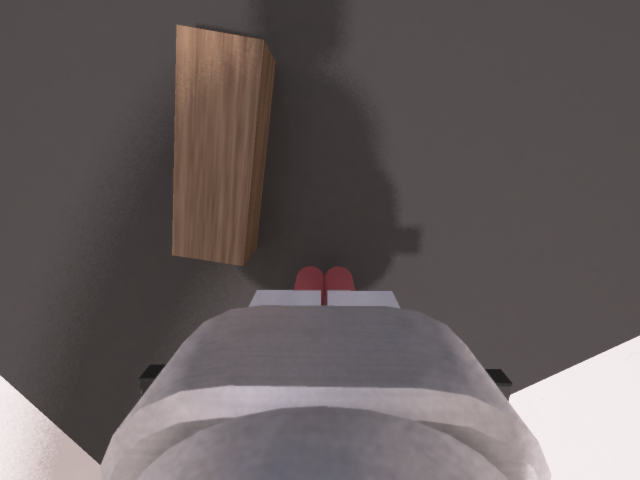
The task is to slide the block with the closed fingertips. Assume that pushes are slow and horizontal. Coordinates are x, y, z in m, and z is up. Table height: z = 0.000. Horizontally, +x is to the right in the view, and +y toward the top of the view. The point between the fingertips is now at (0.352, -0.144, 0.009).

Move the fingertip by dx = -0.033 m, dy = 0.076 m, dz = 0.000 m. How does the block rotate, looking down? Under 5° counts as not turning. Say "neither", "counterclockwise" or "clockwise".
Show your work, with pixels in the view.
The push goes from (324, 290) to (240, 107).
In the view, it goes mostly up.
The center of mass is at (224, 158).
The push's line passes right of the center of mass.
Pushing up, right of the center of mass, turns it counterclockwise.
Answer: counterclockwise
